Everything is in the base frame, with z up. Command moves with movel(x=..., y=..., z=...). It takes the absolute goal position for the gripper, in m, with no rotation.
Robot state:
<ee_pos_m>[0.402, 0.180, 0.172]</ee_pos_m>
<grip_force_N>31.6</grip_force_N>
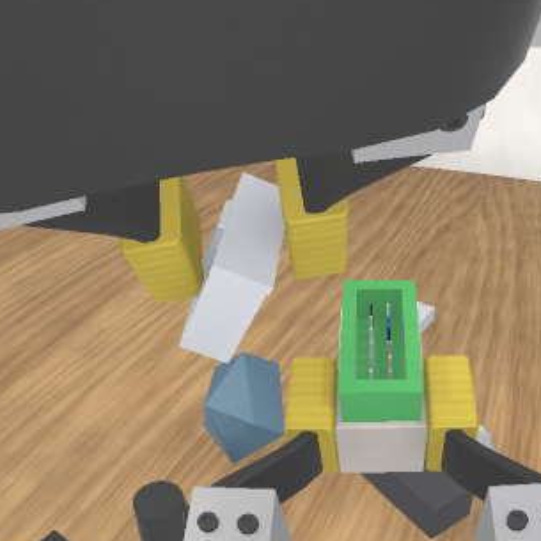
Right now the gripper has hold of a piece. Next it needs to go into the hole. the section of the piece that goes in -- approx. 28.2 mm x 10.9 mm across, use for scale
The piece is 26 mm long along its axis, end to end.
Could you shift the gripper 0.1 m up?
movel(x=0.402, y=0.180, z=0.272)
